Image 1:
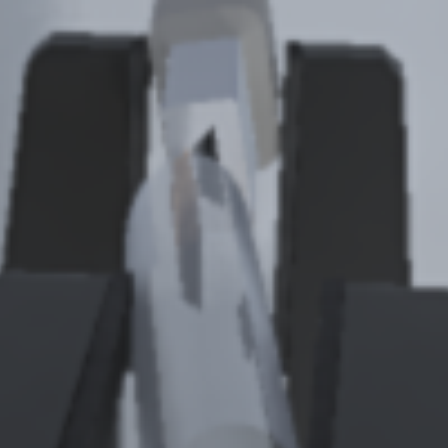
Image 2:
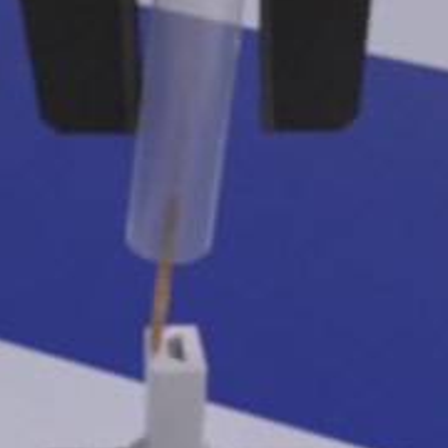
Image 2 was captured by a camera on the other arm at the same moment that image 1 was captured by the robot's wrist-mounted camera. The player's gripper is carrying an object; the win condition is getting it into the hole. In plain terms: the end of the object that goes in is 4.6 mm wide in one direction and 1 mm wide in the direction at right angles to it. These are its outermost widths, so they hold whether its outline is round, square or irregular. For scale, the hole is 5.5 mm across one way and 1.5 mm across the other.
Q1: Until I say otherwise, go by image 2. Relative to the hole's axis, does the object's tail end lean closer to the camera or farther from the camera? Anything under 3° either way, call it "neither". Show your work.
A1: If it were straight, the object would be seen about 63° from end-on
It's seen about 64° from end-on
Its tail end leans 64 - 63 = 1° farther from the camera, so its tip points closer to the camera
Final answer: neither
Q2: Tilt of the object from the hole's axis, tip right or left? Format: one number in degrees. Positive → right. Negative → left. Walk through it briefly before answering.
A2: Tip at (155, 342)
20 mm back along its center line: (183, 118)
If it were straight, that would be at (158, 117)
The difference has a component of 25.1 px right
At about 12.55 px/mm, that's 25.1 / 12.55 = 2.0 mm
Its tail end leans asin(2.0 / 20) = 6° that way, so its tip points left
Final answer: -6
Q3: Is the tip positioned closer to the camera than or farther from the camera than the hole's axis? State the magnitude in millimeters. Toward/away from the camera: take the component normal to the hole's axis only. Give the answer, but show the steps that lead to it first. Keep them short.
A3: Image 2: tip at (155, 342), hole at (175, 348)
Image 1: tip at (179, 184), hole at (208, 169)
Let g be the gap along the axis, d the offset away from image 2's camera, and s the offset to the right in image 2
s ≈ -1.7 mm
In image 2 it looks 0.5 mm out along the axis: 0.89 g + 0.45 d = 0.5
In image 1 it looks 1.0 mm out along the axis: 0.4 g - 0.91 d - 0.11 s = 1.0
Solving: g = 0.8 mm, d = -0.5 mm
Final answer: closer, 0.5 mm
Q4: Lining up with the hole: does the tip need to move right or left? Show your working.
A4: Tip at (155, 342), hole at (175, 348)
Gap along the axis ≈ 0.8 mm
Pushed straight in, it lands at (155, 350)
Its miss has a component of 19.5 px left
Scale that way ≈ 11.65 px/mm
Offset = 19.5 / 11.65 = 1.7 mm
Final answer: right
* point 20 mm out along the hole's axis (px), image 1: (194, 325)
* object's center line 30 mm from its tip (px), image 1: (213, 429)
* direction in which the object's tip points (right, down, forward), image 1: [-0.16, -0.27, 0.95]
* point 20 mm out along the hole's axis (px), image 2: (179, 125)
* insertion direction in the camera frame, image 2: [-0.05, 0.92, 0.38]
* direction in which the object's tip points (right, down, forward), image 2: [-0.15, 0.92, 0.35]
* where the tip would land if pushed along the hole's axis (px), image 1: (180, 178)
